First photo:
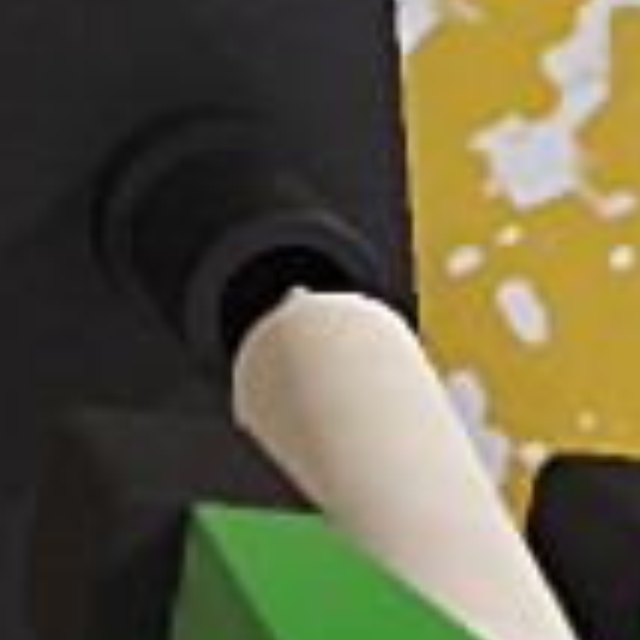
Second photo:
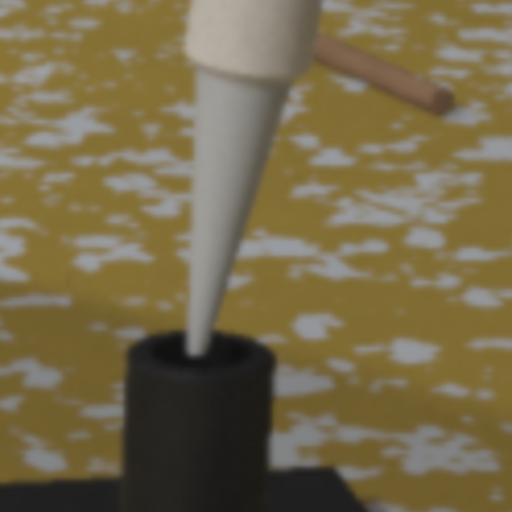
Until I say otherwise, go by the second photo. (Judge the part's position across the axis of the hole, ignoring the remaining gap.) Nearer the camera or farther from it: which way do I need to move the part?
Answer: Farther from it.
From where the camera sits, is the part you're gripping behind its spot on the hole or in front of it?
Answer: In front
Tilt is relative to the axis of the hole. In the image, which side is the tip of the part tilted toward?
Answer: Left
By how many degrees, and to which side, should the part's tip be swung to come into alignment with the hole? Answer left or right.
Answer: 7 degrees, right
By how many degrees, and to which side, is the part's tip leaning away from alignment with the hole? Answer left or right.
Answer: 7 degrees, left
